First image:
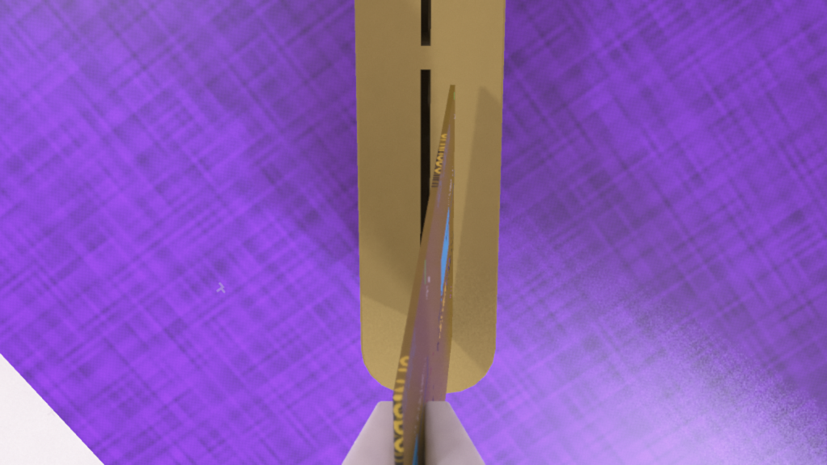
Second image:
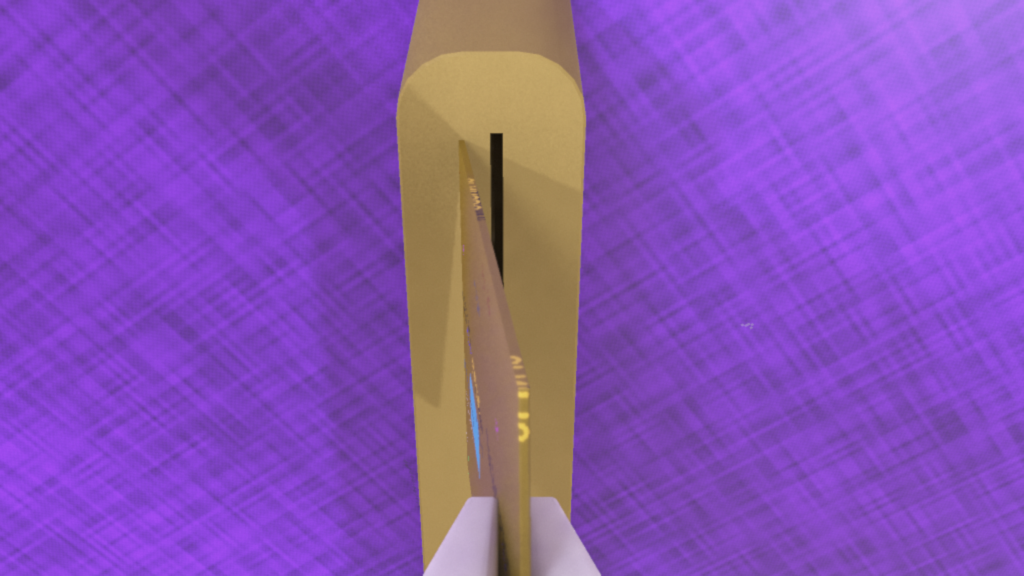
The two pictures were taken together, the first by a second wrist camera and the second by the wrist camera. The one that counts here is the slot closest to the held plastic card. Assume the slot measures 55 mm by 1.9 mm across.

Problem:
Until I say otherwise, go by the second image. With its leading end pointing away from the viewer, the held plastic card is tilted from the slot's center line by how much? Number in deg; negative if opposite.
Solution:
13

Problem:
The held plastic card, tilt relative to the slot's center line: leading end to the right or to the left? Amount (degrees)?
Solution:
left, 5°

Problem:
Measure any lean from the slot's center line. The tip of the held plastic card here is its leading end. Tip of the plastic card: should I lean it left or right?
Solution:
Right.

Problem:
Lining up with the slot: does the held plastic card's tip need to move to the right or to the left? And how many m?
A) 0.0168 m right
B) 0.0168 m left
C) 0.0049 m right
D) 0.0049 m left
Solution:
C

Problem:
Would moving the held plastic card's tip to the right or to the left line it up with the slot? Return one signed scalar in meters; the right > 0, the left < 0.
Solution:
0.0049
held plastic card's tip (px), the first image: [451, 219]
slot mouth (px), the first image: [425, 210]
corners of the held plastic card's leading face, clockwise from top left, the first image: [450, 91], [455, 91], [452, 329], [447, 329]
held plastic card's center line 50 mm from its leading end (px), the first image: [429, 384]
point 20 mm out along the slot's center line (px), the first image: [426, 240]
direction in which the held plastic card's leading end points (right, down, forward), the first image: [0.10, -0.48, 0.87]
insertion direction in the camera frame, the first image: [0.00, -0.29, 0.96]
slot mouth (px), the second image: [497, 289]
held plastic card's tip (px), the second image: [465, 309]
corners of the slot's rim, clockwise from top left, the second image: [489, 135], [503, 135], [504, 420], [493, 420]
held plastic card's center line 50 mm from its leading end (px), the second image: [491, 467]
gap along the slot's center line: 0.0060 m
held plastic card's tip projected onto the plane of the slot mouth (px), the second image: [467, 288]
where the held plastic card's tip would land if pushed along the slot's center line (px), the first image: [450, 210]

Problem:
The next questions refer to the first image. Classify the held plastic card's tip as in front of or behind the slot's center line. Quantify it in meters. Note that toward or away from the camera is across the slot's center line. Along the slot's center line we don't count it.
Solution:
behind, 0.0006 m

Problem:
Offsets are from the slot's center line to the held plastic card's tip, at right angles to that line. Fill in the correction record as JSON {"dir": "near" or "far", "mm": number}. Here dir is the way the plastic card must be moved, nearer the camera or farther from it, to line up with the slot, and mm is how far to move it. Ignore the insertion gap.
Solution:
{"dir": "near", "mm": 0.6}
